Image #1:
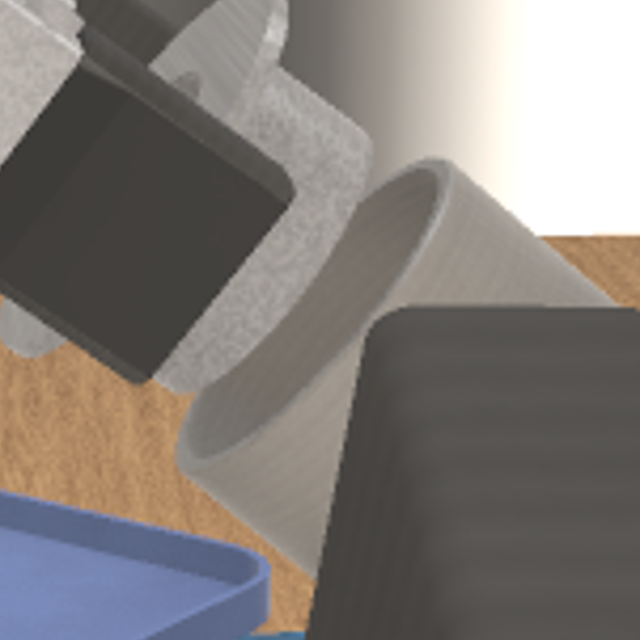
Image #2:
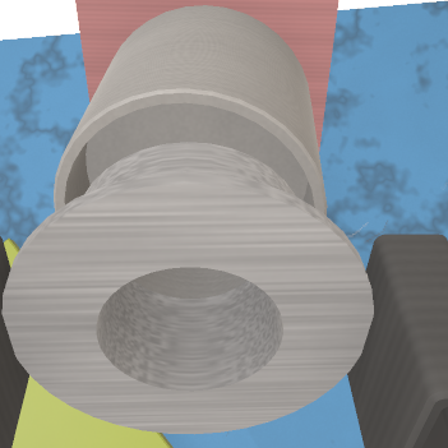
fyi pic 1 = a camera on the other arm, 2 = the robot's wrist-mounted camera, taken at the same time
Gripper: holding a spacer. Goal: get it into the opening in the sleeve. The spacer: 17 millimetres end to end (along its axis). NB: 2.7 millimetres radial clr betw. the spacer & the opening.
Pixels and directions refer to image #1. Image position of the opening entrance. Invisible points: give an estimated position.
(307, 313)

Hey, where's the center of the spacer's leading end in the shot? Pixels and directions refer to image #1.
(264, 260)

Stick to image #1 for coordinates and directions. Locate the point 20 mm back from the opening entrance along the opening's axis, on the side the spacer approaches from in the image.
(155, 187)

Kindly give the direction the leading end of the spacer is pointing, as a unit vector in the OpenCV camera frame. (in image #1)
[0.81, 0.54, 0.25]

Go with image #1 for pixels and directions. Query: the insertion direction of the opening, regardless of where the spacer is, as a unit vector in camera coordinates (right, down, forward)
[0.77, 0.61, 0.18]

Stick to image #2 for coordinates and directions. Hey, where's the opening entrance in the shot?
(189, 222)

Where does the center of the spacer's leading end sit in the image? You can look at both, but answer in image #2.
(190, 243)

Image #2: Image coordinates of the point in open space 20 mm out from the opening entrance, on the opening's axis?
(174, 314)

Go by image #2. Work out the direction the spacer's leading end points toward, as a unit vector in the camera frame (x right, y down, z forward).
[-0.03, -0.69, 0.72]

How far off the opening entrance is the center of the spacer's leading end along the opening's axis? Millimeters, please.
7 mm

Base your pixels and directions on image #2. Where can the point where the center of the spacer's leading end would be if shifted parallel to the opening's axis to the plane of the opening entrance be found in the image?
(195, 214)

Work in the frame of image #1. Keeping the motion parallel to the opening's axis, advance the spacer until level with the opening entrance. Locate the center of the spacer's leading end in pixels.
(317, 305)

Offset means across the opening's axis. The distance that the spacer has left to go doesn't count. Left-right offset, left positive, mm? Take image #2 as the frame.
-1 mm

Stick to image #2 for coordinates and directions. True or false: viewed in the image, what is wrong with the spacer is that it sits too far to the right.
True

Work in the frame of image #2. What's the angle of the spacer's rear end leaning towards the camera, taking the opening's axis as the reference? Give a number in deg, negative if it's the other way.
-3

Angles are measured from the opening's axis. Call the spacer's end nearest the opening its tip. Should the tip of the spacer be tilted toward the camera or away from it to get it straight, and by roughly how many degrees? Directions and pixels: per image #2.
Away from the camera, 3°

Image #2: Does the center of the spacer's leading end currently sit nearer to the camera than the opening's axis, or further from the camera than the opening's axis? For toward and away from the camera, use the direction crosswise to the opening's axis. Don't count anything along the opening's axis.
nearer

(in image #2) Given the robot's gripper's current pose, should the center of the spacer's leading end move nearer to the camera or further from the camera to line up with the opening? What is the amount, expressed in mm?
further, 1 mm

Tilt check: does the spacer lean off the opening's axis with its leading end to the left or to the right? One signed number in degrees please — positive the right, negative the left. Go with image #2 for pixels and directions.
-5

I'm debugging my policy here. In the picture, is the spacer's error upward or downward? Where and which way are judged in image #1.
Upward

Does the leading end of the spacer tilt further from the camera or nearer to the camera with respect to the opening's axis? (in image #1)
further

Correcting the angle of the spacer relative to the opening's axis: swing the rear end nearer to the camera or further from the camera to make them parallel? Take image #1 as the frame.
further
